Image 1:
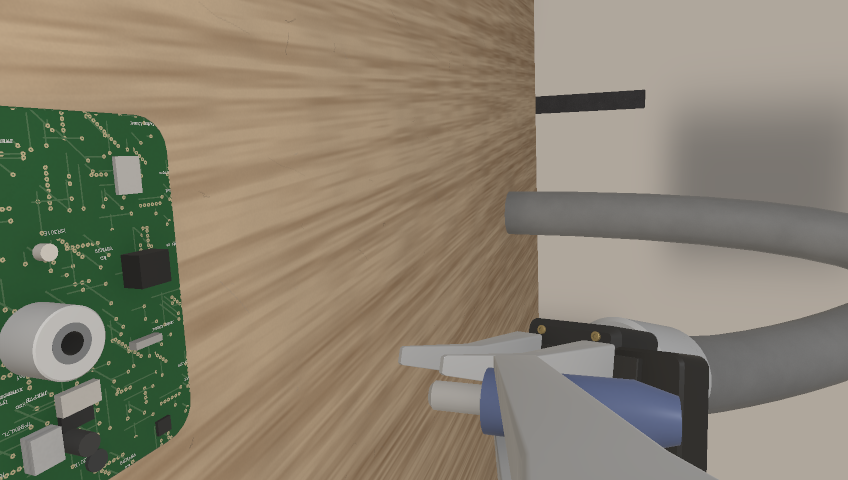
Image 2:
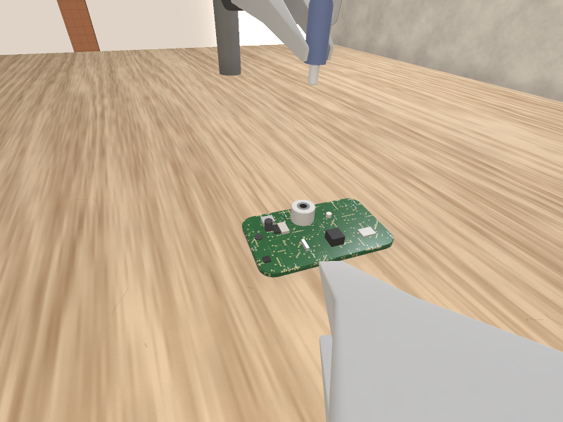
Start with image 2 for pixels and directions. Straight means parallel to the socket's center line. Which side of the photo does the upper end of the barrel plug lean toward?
The right.
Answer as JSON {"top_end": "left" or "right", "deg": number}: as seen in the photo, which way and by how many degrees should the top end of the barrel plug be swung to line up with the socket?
{"top_end": "left", "deg": 1.5}
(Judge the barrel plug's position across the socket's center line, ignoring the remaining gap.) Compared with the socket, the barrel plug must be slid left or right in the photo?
Right
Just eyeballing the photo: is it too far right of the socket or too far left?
It's too far left.
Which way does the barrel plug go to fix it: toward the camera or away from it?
Away from the camera, 7.4 mm.
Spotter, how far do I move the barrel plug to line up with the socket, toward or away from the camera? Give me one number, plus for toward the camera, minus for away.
-7.4 mm
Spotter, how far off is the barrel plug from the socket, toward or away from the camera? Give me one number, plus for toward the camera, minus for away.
+7.4 mm
